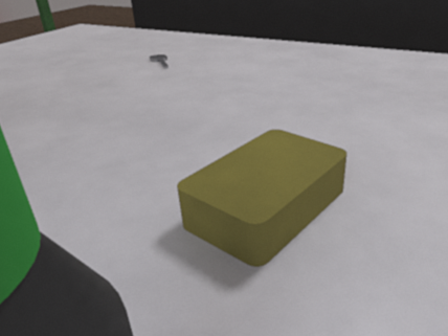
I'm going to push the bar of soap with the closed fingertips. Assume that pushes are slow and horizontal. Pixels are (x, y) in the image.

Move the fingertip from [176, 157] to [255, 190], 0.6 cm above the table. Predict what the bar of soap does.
It slides along with almost no turn.
